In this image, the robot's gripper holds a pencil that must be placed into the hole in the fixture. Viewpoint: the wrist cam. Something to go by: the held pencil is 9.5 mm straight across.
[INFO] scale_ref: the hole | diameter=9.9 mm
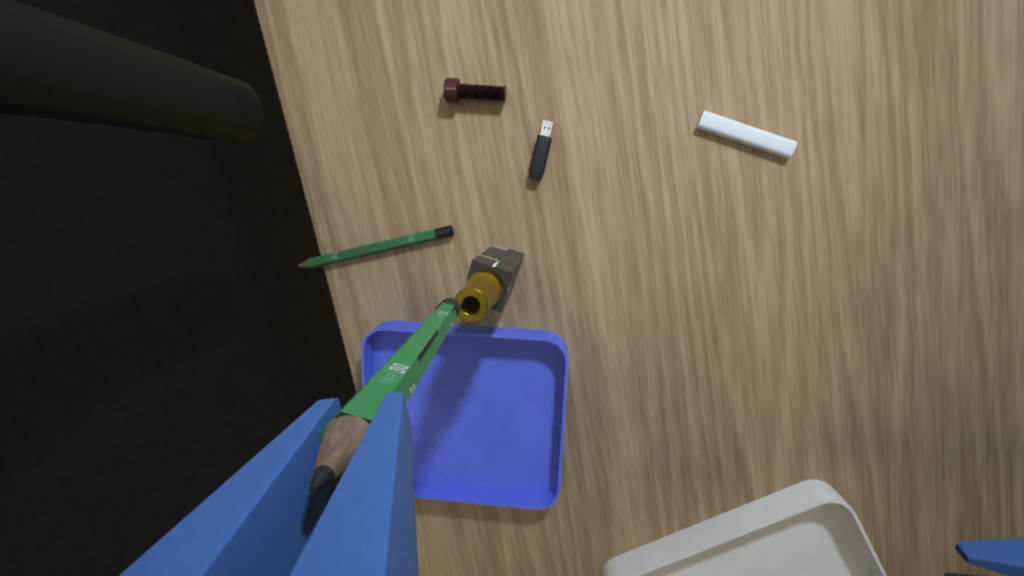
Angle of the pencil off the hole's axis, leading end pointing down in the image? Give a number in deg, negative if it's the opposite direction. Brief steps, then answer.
Leading end at (450, 308)
50 mm back along its center line: (433, 330)
If it were straight, that would be at (416, 341)
The difference has a component of 11.6 px up in the image
At about 2.86 px/mm, that's 11.6 / 2.86 = 4.1 mm
Its tail end leans asin(4.1 / 50) = 5° that way, so its leading end points down in the image
Answer: 5
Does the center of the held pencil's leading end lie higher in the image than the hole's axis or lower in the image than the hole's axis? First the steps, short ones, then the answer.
Leading end at (450, 308), hole at (470, 305)
Gap along the axis ≈ 37.2 mm
Pushed straight in, it lands at (466, 291)
Its miss has a component of 13.6 px up in the image
Scale that way ≈ 1.86 px/mm
Offset = 13.6 / 1.86 = 7.3 mm
Answer: higher
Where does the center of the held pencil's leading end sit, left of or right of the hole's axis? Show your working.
Leading end at (450, 308), hole at (470, 305)
Gap along the axis ≈ 37.2 mm
Pushed straight in, it lands at (466, 291)
Its miss has a component of 3.8 px left
Scale that way ≈ 1.88 px/mm
Offset = 3.8 / 1.88 = 2.0 mm
Answer: left
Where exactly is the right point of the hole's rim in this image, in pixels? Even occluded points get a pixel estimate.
(479, 305)
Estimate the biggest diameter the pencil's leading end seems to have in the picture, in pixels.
17 px
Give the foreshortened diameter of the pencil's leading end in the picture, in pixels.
17 px
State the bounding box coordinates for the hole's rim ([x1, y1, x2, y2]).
[461, 296, 479, 314]
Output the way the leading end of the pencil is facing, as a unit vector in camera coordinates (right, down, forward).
[-0.02, -0.11, 0.99]
